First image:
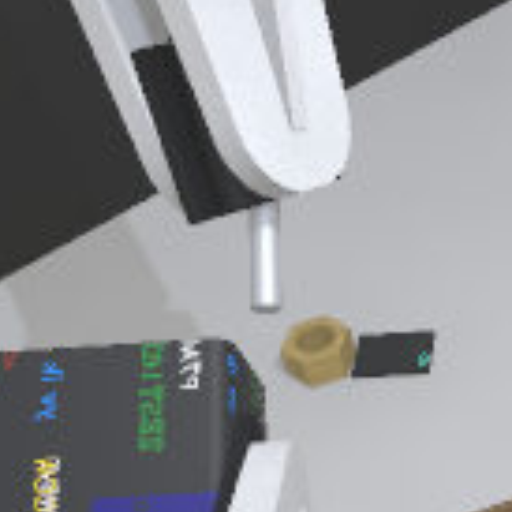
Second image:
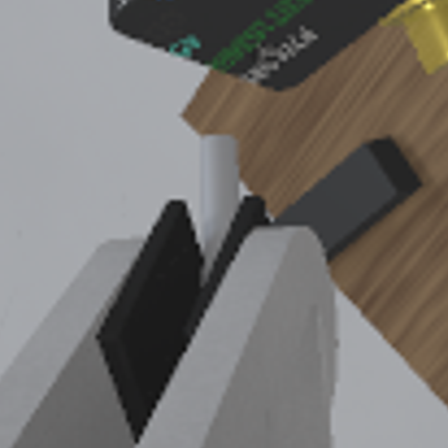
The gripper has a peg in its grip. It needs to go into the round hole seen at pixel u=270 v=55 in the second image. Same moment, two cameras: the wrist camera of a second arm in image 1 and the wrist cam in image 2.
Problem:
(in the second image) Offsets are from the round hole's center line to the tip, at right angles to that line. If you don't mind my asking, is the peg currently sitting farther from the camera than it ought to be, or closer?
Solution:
farther
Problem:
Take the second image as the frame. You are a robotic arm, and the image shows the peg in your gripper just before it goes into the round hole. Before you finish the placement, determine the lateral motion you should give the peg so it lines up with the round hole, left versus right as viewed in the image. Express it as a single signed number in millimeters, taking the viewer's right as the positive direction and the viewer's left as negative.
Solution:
+6.3 mm
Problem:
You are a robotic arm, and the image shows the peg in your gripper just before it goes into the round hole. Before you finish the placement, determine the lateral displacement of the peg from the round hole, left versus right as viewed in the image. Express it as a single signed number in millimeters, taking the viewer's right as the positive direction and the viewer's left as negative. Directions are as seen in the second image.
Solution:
-6.3 mm
